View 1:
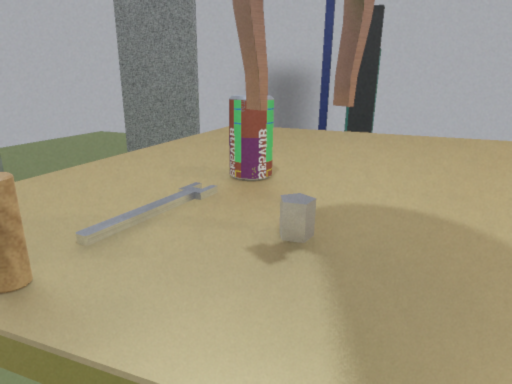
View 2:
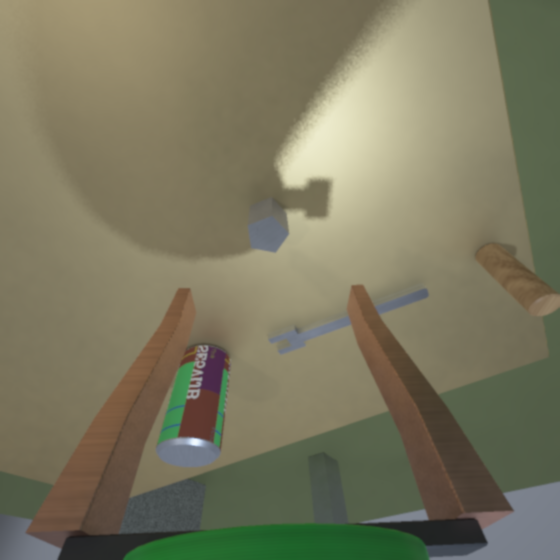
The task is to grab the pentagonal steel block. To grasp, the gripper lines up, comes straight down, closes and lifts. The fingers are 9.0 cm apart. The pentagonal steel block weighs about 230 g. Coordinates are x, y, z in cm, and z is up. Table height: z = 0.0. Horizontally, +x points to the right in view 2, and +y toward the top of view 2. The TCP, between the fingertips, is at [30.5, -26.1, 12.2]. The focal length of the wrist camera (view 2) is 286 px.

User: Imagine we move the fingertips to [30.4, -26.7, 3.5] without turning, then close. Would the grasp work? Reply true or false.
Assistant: true

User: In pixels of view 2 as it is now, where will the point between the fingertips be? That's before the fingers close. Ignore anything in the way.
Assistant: [269, 233]

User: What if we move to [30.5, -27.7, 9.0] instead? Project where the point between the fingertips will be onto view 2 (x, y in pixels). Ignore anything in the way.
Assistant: [271, 285]

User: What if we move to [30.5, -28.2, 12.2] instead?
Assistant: [272, 324]
